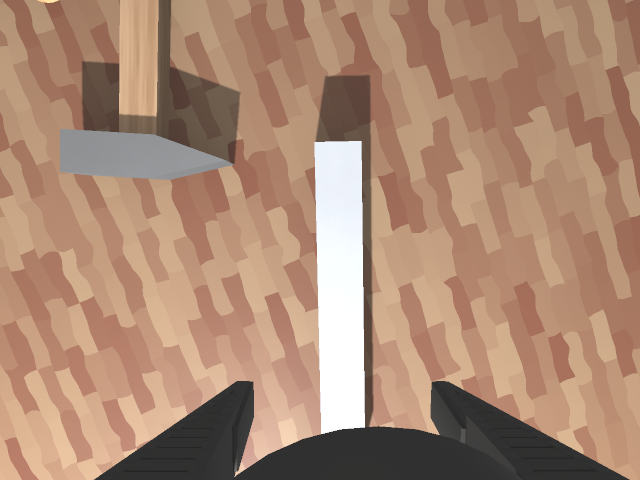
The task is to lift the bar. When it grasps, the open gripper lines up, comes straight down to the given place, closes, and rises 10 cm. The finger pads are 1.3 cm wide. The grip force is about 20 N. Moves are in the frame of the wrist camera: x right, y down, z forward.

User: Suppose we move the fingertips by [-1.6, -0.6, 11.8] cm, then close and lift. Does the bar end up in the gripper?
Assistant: No.
